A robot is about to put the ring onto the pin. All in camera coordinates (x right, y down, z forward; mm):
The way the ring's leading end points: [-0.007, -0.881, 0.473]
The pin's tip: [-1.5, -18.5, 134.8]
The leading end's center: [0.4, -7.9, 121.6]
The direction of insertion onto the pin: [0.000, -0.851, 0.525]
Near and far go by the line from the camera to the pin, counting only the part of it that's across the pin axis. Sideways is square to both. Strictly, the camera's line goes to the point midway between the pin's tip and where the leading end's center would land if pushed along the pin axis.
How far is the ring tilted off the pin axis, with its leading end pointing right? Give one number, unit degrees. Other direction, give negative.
-0.4

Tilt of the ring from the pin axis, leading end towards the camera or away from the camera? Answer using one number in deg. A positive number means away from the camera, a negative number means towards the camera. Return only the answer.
-3.4

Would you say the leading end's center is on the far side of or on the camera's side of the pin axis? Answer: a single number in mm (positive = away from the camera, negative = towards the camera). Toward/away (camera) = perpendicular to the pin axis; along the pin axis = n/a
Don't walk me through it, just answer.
-5.7

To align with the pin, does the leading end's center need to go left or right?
left
